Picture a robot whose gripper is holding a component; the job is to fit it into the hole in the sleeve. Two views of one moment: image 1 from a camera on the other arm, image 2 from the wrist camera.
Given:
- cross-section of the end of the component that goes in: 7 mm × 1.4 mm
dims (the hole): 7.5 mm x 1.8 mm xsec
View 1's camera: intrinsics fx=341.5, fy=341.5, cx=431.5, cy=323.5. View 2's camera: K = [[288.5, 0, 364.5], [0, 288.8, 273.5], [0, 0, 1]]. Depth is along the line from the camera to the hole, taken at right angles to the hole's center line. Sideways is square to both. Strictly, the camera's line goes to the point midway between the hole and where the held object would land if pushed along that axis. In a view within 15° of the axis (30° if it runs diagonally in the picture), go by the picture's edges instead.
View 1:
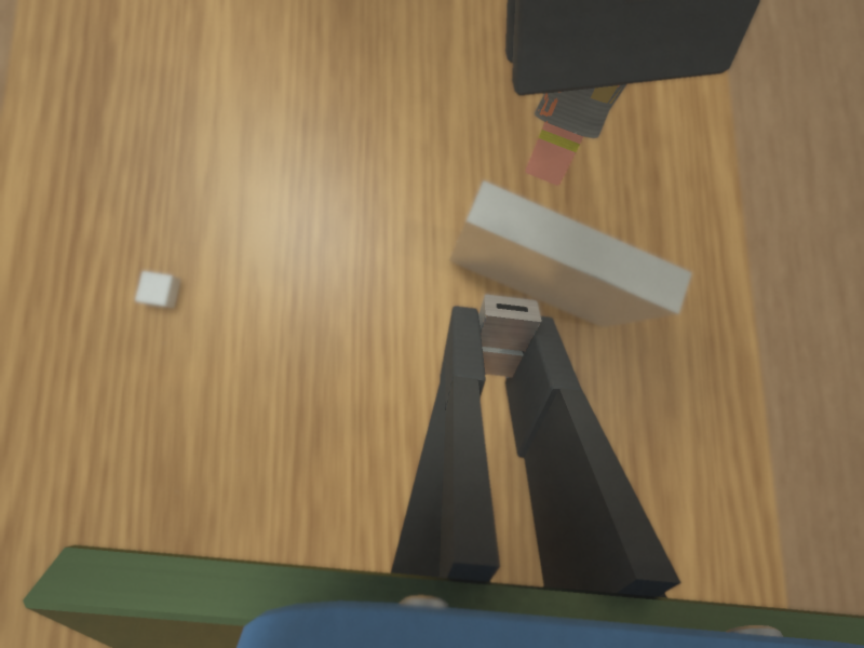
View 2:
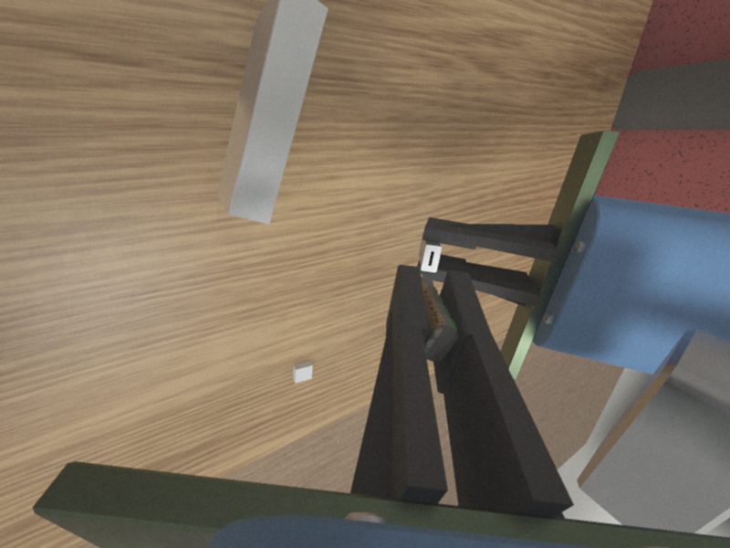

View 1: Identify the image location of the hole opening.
(512, 307)
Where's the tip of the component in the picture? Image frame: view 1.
(542, 178)
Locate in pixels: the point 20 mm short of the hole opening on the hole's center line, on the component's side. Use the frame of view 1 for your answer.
(542, 231)
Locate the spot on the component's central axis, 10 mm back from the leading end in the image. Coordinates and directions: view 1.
(567, 121)
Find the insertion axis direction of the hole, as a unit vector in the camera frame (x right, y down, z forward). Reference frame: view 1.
[-0.11, 0.67, 0.73]
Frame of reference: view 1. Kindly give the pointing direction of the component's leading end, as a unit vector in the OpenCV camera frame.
[-0.18, 0.61, 0.77]
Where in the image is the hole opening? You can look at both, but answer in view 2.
(431, 258)
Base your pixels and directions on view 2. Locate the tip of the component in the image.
(416, 281)
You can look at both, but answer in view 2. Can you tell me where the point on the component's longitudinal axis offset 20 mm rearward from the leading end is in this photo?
(424, 303)
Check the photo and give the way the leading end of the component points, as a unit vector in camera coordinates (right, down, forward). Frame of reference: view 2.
[0.03, -0.33, 0.94]
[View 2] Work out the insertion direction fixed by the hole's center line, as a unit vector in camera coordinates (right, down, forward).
[0.11, -0.39, 0.91]
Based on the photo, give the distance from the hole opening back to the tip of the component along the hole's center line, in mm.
26.4
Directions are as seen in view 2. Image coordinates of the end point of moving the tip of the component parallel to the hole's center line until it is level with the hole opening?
(413, 258)
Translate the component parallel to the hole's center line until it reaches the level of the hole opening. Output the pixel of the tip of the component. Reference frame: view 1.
(505, 283)
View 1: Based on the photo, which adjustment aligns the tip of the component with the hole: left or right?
right
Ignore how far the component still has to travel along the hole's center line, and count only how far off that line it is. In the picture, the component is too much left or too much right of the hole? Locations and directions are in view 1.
Too much left
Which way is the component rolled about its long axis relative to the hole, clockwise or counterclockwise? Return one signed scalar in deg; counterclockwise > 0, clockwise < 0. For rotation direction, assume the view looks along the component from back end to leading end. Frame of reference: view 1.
-22
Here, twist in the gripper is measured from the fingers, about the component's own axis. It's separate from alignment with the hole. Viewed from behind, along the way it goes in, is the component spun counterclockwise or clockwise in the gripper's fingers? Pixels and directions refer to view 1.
clockwise
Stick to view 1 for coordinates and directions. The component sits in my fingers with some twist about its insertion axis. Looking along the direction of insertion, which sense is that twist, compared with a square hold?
Clockwise
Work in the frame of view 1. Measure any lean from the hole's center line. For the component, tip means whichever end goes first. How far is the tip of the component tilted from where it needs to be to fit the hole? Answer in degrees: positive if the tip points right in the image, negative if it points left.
-5°
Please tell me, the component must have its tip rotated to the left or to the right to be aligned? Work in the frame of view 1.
To the right.
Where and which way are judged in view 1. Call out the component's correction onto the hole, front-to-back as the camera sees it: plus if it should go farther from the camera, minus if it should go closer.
-7.5 mm
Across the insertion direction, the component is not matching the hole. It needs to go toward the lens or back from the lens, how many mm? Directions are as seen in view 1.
Toward the lens, 7.5 mm.
